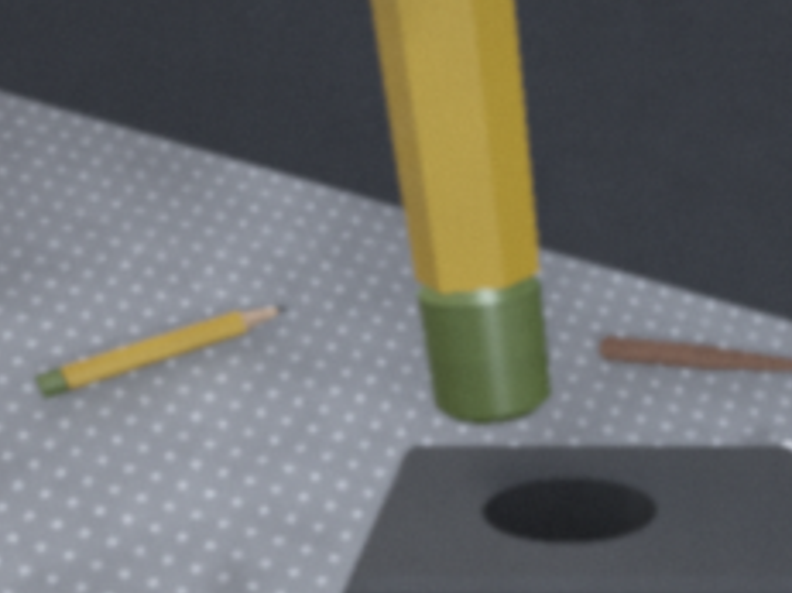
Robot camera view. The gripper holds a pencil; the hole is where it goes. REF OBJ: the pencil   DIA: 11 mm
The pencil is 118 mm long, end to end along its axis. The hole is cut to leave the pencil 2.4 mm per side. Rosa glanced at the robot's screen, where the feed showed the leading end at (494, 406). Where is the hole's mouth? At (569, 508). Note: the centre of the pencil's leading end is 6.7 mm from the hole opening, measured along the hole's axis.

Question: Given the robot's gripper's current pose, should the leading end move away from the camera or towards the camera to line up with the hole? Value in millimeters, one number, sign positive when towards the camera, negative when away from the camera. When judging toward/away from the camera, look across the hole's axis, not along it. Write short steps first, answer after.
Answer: Leading end at (494, 406), hole at (569, 508)
Gap along the axis ≈ 6.7 mm
Pushed straight in, it lands at (497, 475)
Its miss has a component of 34.5 px away from the camera
Scale that way ≈ 3.86 px/mm
Offset = 34.5 / 3.86 = 8.9 mm
Answer: +8.9
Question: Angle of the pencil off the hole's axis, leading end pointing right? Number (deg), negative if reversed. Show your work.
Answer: Leading end at (494, 406)
20 mm back along its center line: (464, 175)
If it were straight, that would be at (482, 173)
The difference has a component of 17.7 px left
At about 11.95 px/mm, that's 17.7 / 11.95 = 1.5 mm
Its rear end leans asin(1.5 / 20) = 4° that way, so its leading end points right
Answer: +4
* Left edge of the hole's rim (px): (481, 510)
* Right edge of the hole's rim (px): (657, 506)
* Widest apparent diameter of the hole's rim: 175 px
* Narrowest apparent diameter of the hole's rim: 66 px
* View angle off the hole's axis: 68°
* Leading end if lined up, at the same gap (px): (568, 435)
